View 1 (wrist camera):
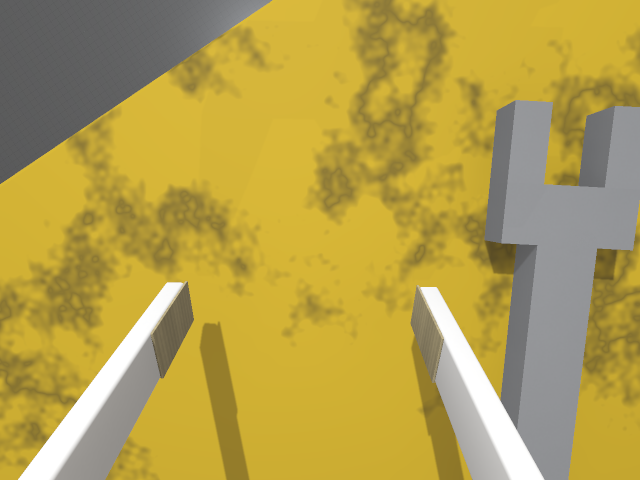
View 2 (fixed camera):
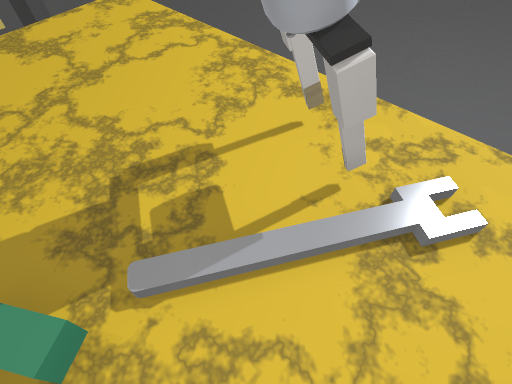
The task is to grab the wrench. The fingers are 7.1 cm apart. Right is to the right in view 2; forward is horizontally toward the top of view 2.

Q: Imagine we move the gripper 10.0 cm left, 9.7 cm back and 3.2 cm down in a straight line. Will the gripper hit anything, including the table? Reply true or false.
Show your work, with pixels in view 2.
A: Path of the gripper's tip: [333, 132] to [207, 256]
Height above the table: 1.5 cm to -1.7 cm
After 5.7 cm, a finger hits the table at [295, 217].
Answer: true
